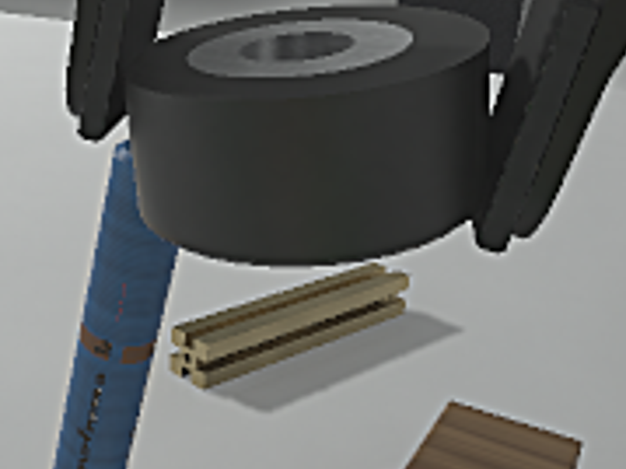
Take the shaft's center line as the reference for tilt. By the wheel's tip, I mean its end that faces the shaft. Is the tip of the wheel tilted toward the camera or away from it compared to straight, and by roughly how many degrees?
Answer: Toward the camera, 2°
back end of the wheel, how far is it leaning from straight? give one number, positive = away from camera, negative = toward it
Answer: +2°
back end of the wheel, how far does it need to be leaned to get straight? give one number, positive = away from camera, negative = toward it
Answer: -2°
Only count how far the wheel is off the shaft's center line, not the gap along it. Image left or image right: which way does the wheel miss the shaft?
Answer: Image right
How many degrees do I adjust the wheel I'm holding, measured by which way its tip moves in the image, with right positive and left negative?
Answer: -18°
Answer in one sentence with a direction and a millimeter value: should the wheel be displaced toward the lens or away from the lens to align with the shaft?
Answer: It should be displaced 16.0 mm away from the lens.
